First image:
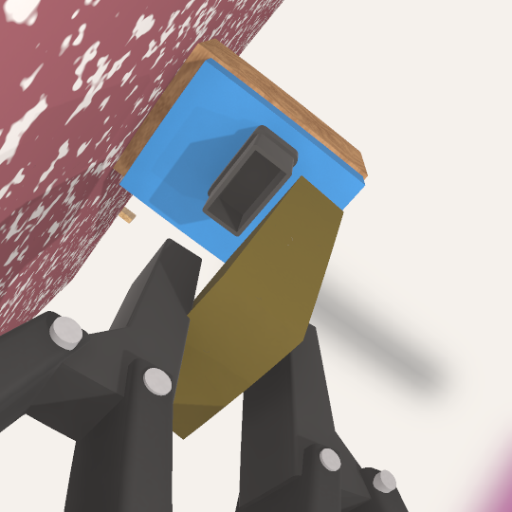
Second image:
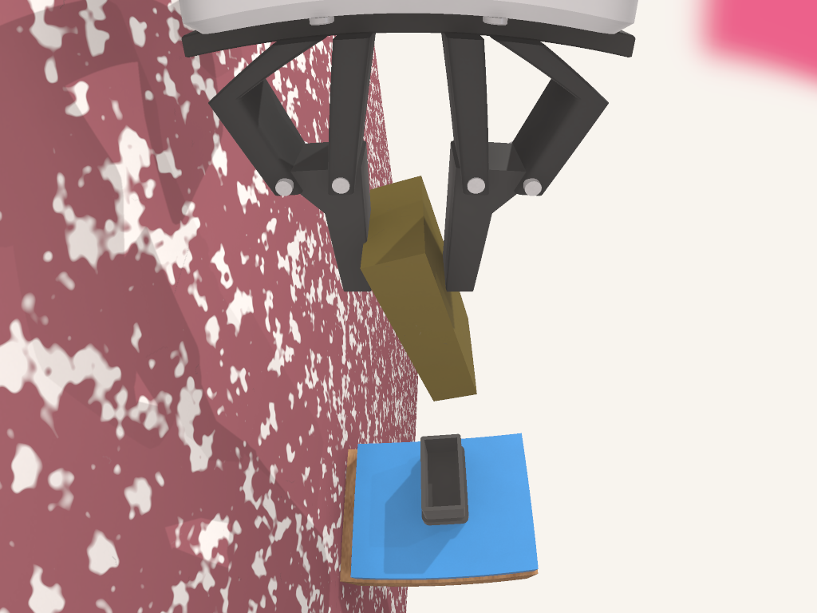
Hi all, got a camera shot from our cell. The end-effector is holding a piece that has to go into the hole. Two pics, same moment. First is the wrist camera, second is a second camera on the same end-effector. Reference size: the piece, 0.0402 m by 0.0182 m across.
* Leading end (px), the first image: [284, 236]
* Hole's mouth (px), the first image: [245, 192]
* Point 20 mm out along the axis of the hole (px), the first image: [239, 208]
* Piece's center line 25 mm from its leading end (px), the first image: [266, 265]
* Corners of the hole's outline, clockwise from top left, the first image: [255, 149], [286, 174], [236, 232], [206, 210]
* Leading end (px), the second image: [452, 357]
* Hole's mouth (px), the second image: [441, 471]
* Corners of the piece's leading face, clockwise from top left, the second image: [430, 325], [468, 318], [477, 394], [433, 401]
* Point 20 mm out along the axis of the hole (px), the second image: [439, 459]
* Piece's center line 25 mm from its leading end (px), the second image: [438, 323]
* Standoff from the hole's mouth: 75.7 mm
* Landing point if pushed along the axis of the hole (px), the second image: [456, 429]
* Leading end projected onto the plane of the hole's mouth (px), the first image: [294, 166]
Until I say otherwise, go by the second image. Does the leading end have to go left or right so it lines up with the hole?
Left
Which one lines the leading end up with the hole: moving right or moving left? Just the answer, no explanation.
Left
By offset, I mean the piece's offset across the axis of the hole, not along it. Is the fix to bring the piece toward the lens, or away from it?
Toward the lens, 25.4 mm.
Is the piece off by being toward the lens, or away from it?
Away from the lens, 25.4 mm.
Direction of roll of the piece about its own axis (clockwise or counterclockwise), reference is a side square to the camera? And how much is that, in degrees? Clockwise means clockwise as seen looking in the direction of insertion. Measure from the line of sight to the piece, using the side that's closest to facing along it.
14 deg clockwise
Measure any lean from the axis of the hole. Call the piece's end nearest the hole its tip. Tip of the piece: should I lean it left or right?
Left.
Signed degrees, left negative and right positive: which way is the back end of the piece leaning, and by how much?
-10°
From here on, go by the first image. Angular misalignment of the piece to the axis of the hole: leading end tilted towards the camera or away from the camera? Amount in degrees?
4 deg away
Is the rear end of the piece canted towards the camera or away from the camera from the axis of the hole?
Towards
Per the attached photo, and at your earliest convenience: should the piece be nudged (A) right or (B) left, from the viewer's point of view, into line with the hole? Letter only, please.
B
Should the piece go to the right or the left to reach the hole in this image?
The left
